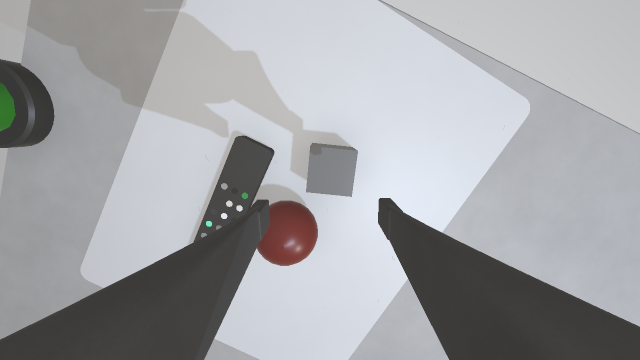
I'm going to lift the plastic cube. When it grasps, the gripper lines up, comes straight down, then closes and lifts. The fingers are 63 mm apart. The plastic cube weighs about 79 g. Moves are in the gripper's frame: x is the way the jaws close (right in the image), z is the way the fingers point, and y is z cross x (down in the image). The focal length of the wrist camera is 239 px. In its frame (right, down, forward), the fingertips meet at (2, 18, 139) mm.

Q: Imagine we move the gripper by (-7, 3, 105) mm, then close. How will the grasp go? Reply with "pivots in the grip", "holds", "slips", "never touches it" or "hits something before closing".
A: hits something before closing

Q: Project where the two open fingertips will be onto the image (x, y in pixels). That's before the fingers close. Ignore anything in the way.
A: (285, 179) and (347, 178)
